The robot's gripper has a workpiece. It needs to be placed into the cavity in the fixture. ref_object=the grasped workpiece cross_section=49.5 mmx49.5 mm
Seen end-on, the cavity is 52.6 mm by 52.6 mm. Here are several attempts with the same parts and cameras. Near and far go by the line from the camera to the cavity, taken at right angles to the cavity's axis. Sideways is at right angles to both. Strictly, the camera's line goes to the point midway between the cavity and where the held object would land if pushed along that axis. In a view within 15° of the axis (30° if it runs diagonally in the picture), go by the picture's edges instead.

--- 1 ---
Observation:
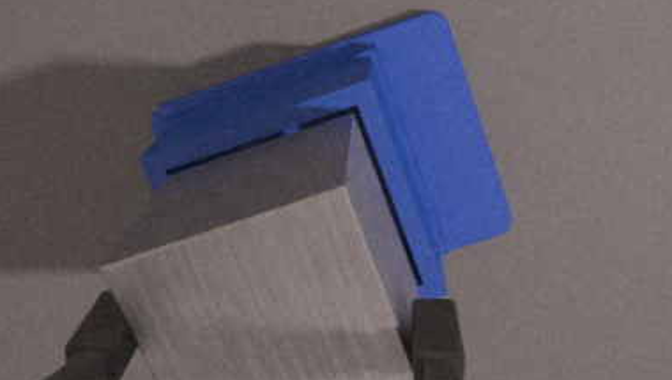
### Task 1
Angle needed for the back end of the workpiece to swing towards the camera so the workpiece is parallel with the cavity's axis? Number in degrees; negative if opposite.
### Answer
-0.5
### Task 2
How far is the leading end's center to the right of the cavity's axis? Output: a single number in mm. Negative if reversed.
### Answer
0
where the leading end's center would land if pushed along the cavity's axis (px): (296, 225)

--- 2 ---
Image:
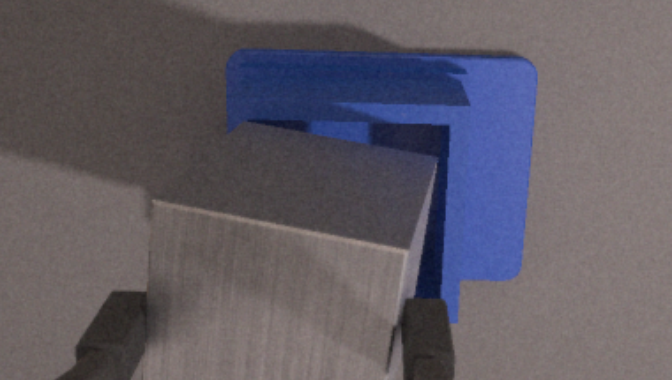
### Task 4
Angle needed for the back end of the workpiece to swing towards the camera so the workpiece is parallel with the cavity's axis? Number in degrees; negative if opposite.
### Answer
1.3
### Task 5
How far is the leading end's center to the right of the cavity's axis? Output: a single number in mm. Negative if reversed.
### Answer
-5
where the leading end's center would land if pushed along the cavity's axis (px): (330, 214)

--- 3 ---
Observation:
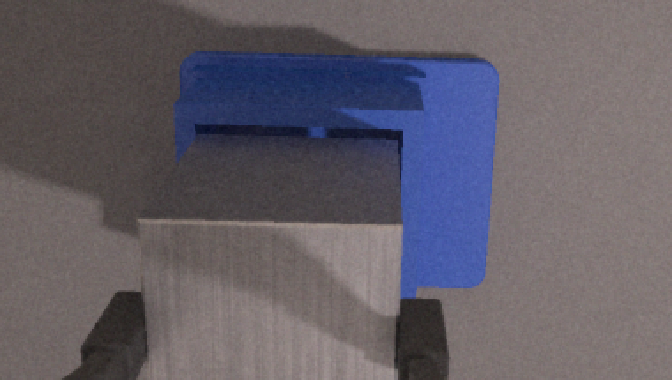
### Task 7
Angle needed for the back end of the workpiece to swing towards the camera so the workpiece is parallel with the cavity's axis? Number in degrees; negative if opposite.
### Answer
0.0
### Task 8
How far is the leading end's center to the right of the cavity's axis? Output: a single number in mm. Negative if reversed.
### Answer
0
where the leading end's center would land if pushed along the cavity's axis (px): (299, 223)

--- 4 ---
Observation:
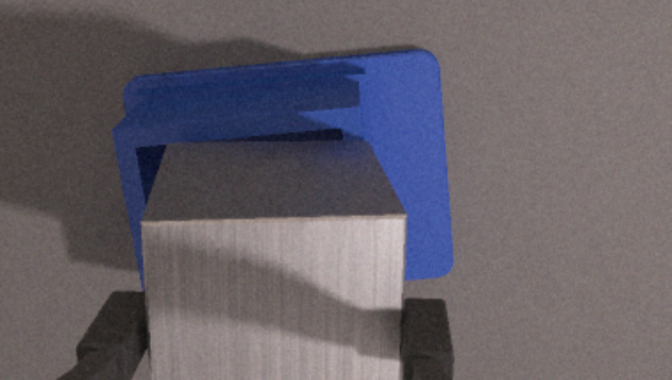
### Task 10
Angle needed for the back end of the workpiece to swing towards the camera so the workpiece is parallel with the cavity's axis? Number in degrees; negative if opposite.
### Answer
-3.3
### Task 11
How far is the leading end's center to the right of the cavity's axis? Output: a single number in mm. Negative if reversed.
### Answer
4
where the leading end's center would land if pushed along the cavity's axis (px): (271, 228)

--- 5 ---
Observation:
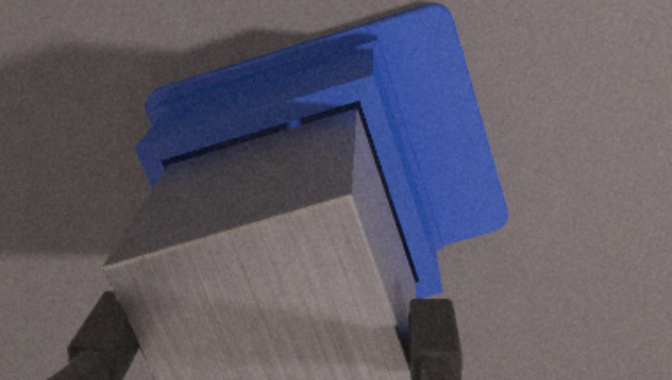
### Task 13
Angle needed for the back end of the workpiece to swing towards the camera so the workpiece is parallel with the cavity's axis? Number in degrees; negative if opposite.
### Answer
0.0
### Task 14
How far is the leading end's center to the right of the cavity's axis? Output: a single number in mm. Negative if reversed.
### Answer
0
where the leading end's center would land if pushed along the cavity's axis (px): (295, 221)

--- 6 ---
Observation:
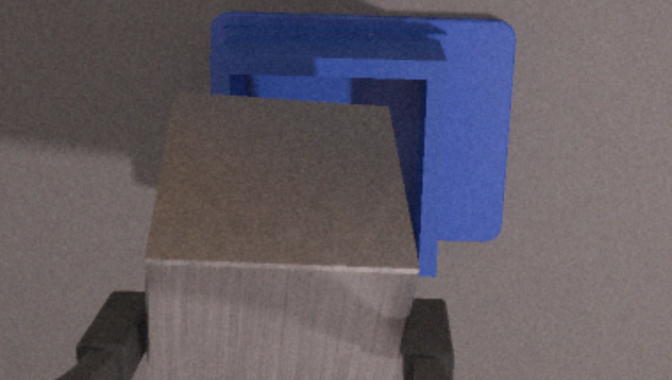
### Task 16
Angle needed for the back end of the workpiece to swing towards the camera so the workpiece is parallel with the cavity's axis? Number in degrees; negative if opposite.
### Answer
16.2
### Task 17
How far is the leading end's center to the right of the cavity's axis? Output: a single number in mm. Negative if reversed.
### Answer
-12
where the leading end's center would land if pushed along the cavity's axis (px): (285, 156)

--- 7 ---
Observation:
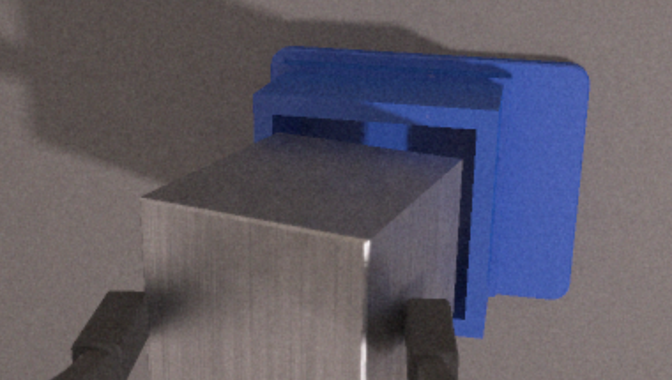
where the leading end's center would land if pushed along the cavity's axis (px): (369, 227)

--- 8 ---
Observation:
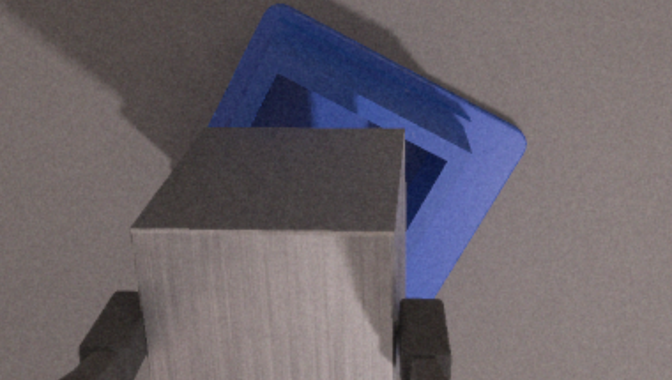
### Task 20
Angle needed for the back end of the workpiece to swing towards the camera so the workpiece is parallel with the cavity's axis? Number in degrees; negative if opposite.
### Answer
4.5
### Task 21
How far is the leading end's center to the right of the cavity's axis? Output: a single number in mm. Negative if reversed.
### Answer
-2
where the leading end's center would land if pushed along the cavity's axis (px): (315, 189)
